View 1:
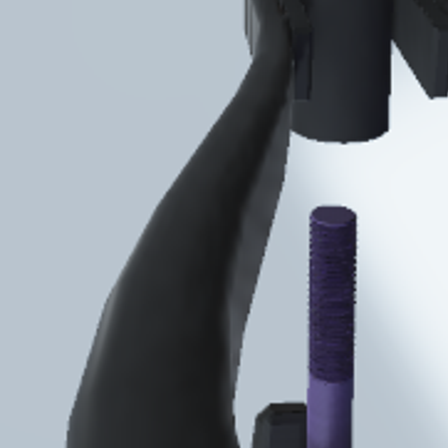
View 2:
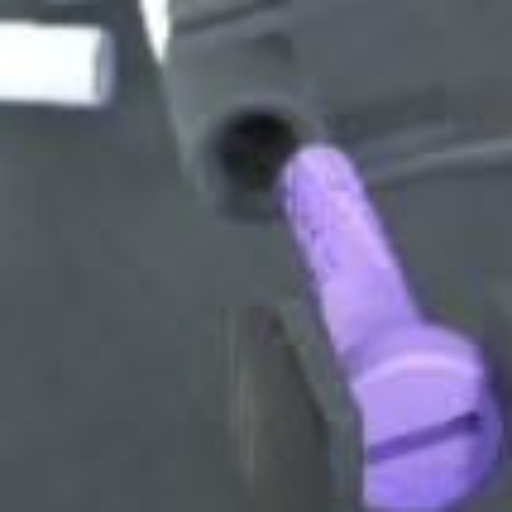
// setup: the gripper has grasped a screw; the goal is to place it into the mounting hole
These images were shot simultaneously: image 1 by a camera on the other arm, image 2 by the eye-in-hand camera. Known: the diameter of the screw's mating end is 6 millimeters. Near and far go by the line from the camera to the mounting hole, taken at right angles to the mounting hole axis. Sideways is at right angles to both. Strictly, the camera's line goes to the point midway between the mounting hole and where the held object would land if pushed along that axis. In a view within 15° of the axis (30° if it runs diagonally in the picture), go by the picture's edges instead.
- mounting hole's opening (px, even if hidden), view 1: (337, 128)
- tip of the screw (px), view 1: (333, 213)
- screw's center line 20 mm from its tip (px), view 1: (330, 361)
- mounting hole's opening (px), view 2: (260, 159)
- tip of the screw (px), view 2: (316, 179)
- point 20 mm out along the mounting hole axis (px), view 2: (294, 261)
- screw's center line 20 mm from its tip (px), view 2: (360, 291)
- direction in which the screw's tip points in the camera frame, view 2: [-0.01, -0.47, 0.88]
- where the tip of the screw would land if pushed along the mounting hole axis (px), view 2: (298, 133)
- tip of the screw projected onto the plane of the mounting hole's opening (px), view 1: (334, 137)
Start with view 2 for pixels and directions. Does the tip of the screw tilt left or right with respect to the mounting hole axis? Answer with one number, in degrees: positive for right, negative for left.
0
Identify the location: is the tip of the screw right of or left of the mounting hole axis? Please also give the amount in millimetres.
right, 3.7 mm
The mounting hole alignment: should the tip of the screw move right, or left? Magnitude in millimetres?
left, 3.7 mm
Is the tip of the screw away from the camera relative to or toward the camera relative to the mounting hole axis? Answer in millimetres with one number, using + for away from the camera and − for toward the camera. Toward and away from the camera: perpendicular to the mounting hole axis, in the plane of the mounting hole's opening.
-1.0
